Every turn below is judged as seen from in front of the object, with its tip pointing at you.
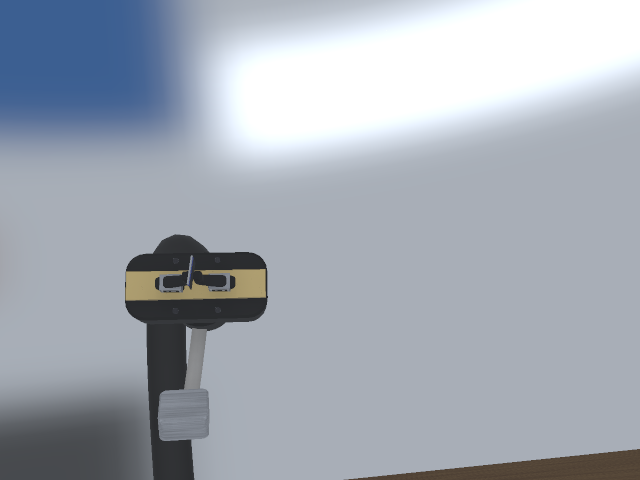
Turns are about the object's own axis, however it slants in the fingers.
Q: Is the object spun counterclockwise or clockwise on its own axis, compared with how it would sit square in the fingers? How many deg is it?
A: clockwise, 8°

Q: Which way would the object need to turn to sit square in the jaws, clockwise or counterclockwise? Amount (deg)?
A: counterclockwise, 8°
